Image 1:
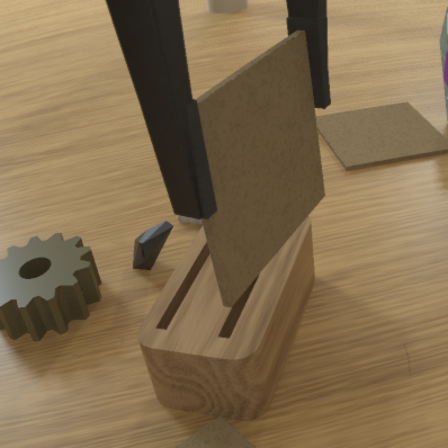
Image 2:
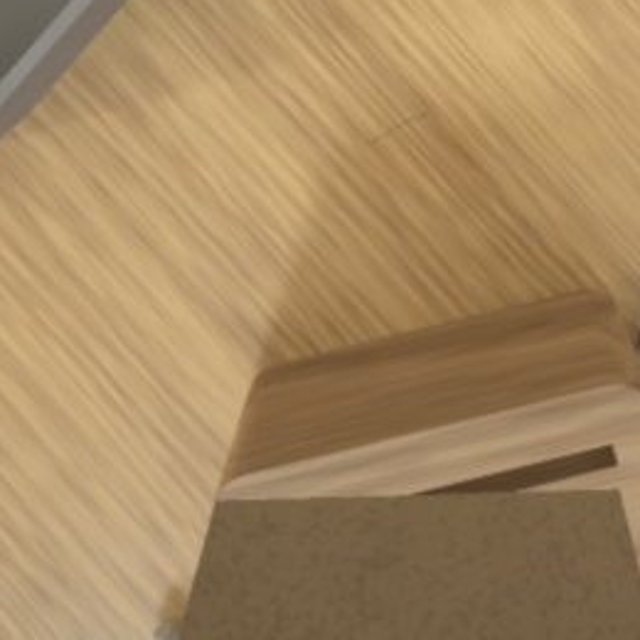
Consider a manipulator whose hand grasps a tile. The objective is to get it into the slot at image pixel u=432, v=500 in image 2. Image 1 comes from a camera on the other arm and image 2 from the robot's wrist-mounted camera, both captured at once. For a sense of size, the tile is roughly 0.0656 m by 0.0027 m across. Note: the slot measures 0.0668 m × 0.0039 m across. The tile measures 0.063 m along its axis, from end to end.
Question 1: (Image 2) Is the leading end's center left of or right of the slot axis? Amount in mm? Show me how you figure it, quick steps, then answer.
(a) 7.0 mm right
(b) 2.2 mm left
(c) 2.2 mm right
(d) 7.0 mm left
Leading end at (419, 501), slot at (432, 500)
Gap along the axis ≈ 11.7 mm
Pushed straight in, it lands at (420, 446)
Its miss has a component of 12.4 px left
Scale that way ≈ 5.67 px/mm
Offset = 12.4 / 5.67 = 2.2 mm
Answer: b

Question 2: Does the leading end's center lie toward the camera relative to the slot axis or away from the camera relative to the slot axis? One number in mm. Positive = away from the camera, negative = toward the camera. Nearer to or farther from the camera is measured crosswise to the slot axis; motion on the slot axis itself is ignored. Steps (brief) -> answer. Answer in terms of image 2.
Image 2: leading end at (419, 501), slot at (432, 500)
Image 1: leading end at (279, 245), slot at (255, 271)
Let g be the gap along the axis, d the offset away from image 2's camera, and s the offset to the right in image 2
s ≈ -2.2 mm
In image 2 it looks 0.1 mm out along the axis: 0.63 g + 0.78 d + 0.01 s = 0.1
In image 1 it looks 8.9 mm across the axis (right is positive): -0.82 d - 0.57 s = 8.9
Solving: g = 11.7 mm, d = -9.3 mm
Answer: -9.3

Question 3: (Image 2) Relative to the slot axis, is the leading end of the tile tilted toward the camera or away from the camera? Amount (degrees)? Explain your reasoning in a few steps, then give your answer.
Leading end at (419, 501)
20 mm back along its center line: (418, 629)
If it were straight, that would be at (416, 621)
The difference has a component of 8.3 px away from the camera
At about 7.49 px/mm, that's 8.3 / 7.49 = 1.1 mm
Its tail end leans asin(1.1 / 20) = 3° that way, so its leading end points toward the camera
Answer: 3 degrees toward

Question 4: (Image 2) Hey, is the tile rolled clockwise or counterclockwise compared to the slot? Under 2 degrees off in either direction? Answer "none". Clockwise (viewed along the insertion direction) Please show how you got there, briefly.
Across its leading end, its midline runs from (216, 507) to (617, 495)
Matched to the slot, that would run from (221, 551) to (613, 453)
So it's rolled about 13° clockwise
Answer: clockwise
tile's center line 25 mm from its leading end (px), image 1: (268, 179)
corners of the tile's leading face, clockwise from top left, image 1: (318, 195), (325, 196), (231, 308), (223, 306)
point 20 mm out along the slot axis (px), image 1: (248, 222)
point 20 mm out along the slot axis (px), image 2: (431, 609)
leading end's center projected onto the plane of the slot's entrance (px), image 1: (282, 273)
